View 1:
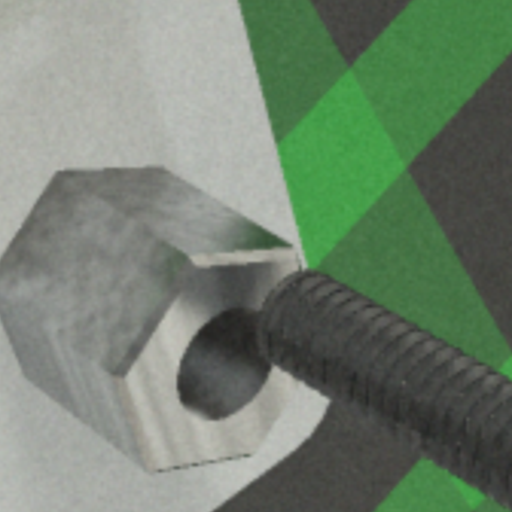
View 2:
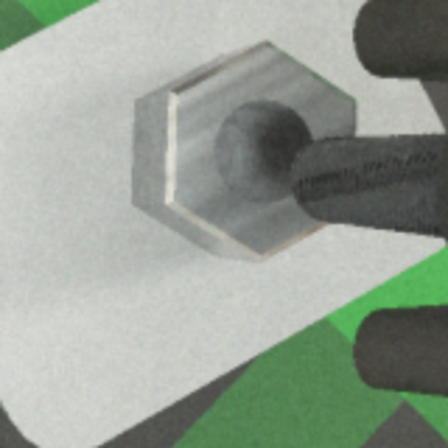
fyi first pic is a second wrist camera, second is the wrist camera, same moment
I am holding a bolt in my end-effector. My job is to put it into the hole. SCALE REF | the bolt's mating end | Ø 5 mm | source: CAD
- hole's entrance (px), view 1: [227, 364]
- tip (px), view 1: [293, 315]
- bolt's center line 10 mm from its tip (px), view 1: [441, 403]
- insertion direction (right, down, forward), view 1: [-0.65, -0.48, 0.59]
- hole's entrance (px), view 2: [264, 151]
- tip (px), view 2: [330, 179]
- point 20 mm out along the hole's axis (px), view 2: [374, 141]
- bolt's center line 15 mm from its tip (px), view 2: [425, 184]
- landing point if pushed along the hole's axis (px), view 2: [319, 179]
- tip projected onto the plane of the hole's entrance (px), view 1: [264, 297]

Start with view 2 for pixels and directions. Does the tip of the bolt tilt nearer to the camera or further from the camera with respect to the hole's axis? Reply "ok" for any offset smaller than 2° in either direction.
ok

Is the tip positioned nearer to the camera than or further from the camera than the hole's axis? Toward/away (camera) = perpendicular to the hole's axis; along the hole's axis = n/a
further

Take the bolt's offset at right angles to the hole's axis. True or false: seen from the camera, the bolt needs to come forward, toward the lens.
True

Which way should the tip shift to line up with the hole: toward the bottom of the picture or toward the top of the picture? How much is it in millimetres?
up, 1.8 mm

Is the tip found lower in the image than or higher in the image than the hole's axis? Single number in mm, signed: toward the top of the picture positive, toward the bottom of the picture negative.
-1.8
